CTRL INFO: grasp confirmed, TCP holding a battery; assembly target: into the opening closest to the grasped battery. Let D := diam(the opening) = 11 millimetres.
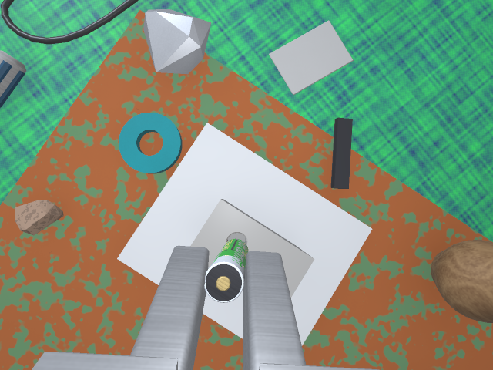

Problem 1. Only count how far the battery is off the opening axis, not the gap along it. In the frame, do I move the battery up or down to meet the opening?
down

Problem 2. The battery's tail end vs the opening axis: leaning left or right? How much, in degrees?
Left, 4°

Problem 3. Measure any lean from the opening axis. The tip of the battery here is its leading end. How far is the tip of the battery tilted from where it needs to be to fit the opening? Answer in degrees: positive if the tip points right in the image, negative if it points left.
+4°
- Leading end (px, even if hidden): (235, 251)
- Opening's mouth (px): (236, 243)
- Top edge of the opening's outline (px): (237, 233)
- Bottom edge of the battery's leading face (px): (235, 264)
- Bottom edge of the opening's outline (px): (236, 253)
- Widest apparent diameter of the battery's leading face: 25 px
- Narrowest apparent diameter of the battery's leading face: 25 px
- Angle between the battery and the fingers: 21°
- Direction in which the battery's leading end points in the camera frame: [0.03, 0.04, 1.00]

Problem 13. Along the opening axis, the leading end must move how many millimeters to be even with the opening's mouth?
Unclear from nearly end-on: probably 31 to 49 mm. A side view would help.
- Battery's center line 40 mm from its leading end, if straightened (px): (236, 276)
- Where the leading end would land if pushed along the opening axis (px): (235, 238)
